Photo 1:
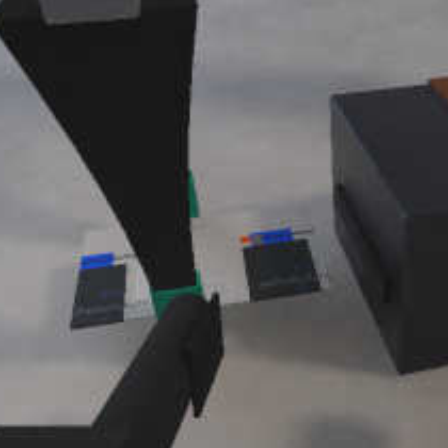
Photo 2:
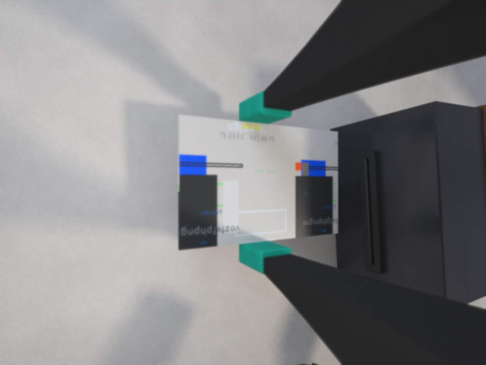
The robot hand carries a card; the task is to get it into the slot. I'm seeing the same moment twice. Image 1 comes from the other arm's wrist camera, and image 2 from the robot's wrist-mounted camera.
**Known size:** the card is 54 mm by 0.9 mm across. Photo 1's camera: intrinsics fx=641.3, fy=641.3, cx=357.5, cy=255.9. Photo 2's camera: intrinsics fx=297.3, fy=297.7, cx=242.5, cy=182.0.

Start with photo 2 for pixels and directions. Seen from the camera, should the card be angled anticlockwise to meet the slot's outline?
Yes
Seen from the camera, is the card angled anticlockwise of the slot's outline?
No
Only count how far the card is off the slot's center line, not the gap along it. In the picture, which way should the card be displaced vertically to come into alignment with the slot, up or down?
Down
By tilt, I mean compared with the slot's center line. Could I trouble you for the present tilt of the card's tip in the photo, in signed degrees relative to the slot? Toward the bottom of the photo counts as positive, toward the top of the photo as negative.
+2°
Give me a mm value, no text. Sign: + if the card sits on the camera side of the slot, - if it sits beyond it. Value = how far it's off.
-9.1
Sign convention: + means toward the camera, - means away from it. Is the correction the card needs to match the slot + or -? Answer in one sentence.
The correction is +.
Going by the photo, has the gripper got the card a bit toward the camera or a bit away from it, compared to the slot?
A bit away from the camera, 9.1 mm.
